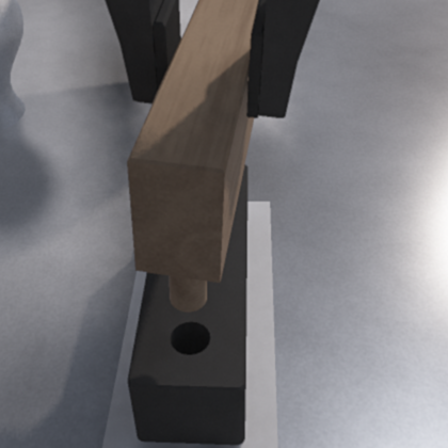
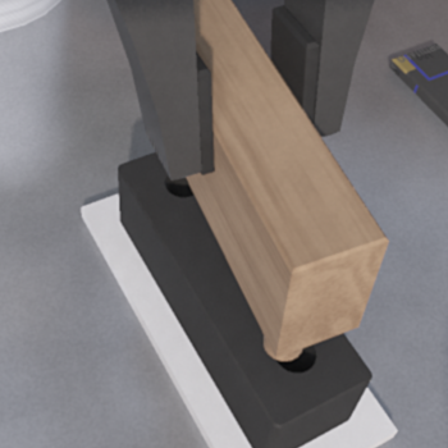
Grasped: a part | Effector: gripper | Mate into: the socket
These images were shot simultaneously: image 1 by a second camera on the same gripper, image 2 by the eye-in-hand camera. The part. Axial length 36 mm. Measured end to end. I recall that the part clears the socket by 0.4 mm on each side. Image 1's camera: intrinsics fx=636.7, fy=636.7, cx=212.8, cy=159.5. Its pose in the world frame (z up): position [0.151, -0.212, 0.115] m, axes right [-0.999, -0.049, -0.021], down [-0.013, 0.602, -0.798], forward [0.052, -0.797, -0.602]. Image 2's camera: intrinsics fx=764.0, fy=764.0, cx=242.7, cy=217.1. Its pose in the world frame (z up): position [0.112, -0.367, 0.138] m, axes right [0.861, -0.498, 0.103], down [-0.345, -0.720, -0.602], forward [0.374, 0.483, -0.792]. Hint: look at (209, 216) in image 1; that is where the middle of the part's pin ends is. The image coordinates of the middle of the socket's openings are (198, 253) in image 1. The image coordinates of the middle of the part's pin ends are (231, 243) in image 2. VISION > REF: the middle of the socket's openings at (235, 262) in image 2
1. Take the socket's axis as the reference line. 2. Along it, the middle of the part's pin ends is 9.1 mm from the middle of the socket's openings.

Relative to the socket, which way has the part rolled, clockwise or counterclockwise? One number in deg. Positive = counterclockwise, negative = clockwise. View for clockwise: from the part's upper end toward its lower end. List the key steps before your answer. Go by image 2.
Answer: Across its lower end, its midline runs from (215, 248) to (248, 238)
Matched to the socket, that would run from (216, 250) to (247, 236)
So it's rolled about 7° clockwise
Answer: -7
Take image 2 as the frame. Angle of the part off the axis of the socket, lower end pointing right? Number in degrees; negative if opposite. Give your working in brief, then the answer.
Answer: Lower end at (231, 243)
30 mm back along its center line: (240, 121)
If it were straight, that would be at (251, 122)
The difference has a component of 10.4 px left
At about 7.05 px/mm, that's 10.4 / 7.05 = 1.5 mm
Its upper end leans asin(1.5 / 30) = 3° that way, so its lower end points right
Answer: 3
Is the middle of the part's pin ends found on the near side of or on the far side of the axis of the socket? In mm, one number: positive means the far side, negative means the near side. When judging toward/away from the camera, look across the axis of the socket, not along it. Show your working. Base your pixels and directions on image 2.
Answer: Image 2: lower end at (231, 243), socket at (235, 262)
Image 1: lower end at (209, 216), socket at (198, 253)
Let g be the gap along the axis, d the offset away from image 2's camera, and s the offset to the right in image 2
s ≈ -1.2 mm
In image 2 it looks 3.1 mm out along the axis: 0.56 g + 0.83 d + 0.01 s = 3.1
In image 1 it looks 7.1 mm out along the axis: 0.7 g - 0.52 d + 0.49 s = 7.1
Solving: g = 9.2 mm, d = -2.4 mm
Answer: -2.4
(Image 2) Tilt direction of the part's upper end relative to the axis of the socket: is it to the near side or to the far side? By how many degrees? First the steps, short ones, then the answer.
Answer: If it were straight, the part would be seen about 36° from end-on
It's seen about 35° from end-on
Its upper end leans 36 - 35 = 1° to the near side, so its lower end points to the far side
Answer: 1° to the near side
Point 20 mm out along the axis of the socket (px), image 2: (246, 194)
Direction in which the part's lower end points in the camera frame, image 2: [-0.05, 0.60, 0.80]
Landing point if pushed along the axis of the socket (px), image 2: (227, 272)
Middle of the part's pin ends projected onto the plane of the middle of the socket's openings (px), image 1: (210, 249)
